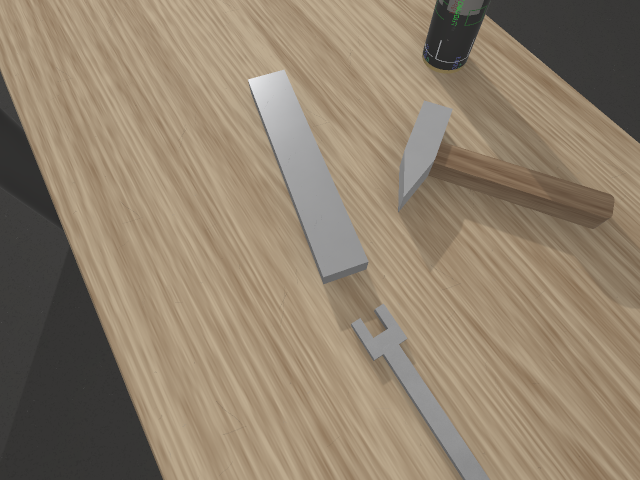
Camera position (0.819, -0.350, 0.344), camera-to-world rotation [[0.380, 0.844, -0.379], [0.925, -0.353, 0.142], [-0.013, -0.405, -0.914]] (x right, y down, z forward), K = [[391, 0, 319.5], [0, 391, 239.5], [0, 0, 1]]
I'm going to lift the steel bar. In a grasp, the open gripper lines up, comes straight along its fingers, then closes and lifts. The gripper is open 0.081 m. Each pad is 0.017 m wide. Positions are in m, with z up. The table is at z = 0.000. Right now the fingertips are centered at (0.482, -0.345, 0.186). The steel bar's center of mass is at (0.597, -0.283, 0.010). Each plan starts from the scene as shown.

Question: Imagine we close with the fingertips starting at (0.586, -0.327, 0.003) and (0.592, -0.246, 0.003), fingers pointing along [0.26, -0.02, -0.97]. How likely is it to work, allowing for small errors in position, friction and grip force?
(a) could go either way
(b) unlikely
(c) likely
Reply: a

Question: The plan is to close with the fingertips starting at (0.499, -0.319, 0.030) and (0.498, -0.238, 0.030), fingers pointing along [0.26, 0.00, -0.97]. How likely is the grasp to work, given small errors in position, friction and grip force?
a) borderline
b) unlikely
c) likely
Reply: b

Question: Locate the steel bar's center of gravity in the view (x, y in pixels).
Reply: (301, 166)
